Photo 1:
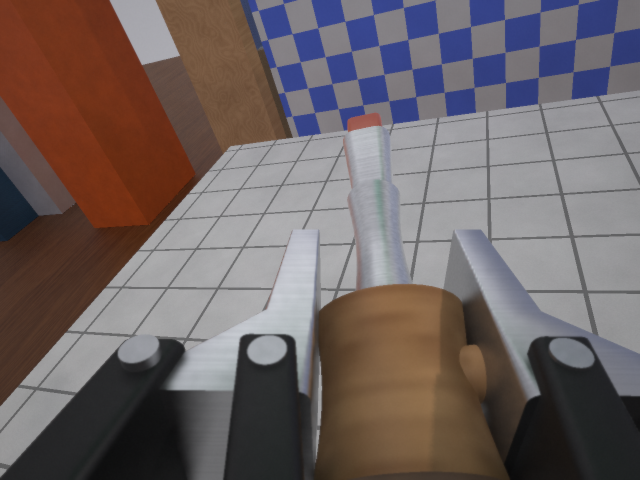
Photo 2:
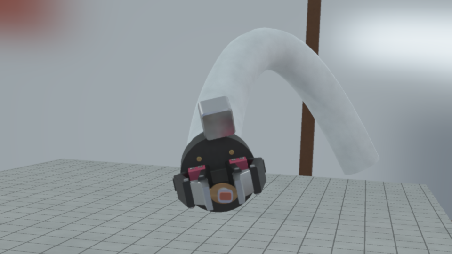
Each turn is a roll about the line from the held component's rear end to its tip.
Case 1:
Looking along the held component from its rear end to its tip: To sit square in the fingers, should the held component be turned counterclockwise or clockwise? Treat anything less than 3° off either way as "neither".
clockwise
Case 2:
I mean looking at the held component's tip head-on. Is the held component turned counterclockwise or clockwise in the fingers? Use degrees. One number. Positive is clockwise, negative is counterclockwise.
12
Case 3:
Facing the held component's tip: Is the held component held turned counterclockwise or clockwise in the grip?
clockwise
